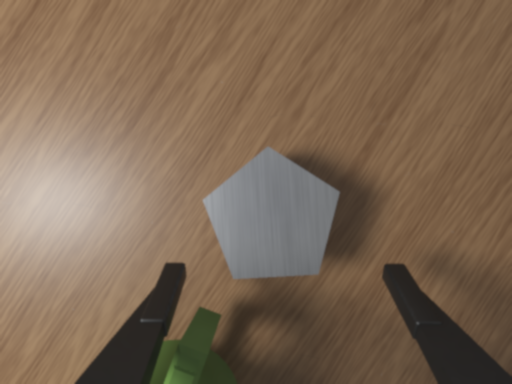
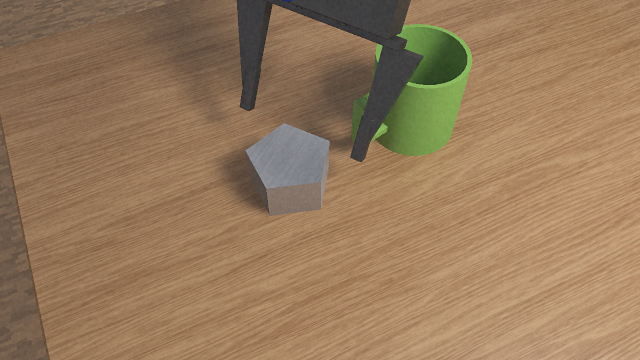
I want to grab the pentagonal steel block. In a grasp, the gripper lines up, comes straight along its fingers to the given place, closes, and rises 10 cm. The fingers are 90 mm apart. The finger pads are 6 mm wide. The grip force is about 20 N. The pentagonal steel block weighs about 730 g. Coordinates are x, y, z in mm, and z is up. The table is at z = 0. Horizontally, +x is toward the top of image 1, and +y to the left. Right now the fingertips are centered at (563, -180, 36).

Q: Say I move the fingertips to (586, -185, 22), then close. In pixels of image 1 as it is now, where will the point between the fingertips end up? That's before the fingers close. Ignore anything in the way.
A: (292, 218)

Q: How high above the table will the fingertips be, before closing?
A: 22 mm

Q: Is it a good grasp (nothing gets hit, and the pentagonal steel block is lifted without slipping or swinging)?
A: Yes.

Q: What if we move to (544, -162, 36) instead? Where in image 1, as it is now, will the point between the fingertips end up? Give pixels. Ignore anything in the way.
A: (244, 312)

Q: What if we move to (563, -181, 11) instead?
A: (282, 260)

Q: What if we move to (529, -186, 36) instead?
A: (298, 344)
